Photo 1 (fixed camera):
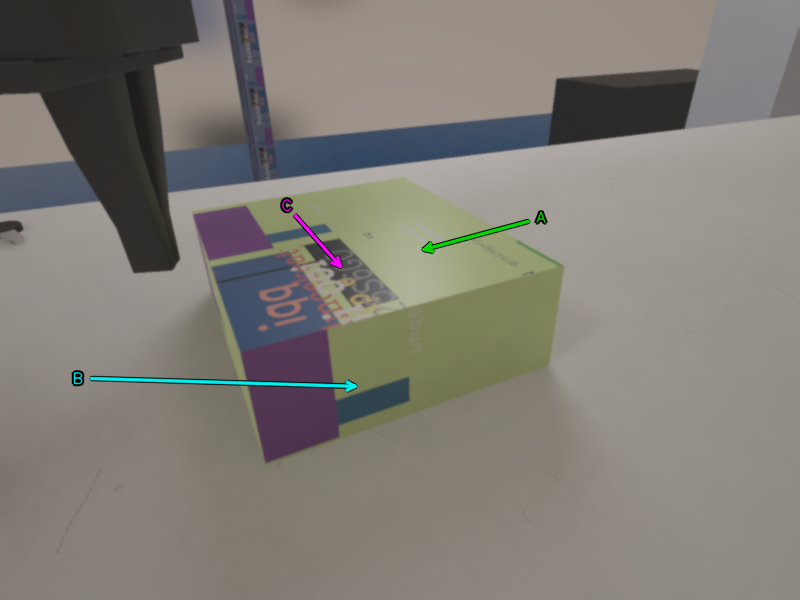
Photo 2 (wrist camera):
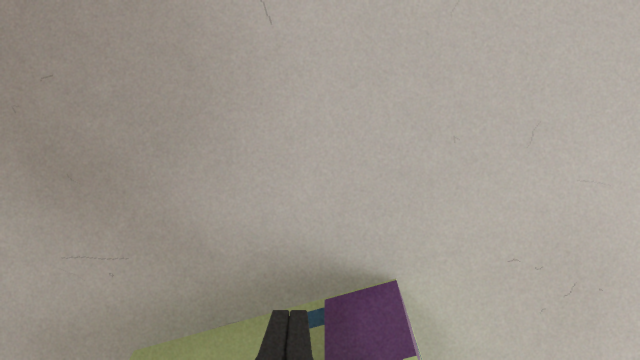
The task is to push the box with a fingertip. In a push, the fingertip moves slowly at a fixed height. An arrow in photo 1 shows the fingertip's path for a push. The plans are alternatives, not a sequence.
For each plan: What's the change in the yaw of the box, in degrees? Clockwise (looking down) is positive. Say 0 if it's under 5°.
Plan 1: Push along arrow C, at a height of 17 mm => 0
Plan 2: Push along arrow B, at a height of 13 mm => -27
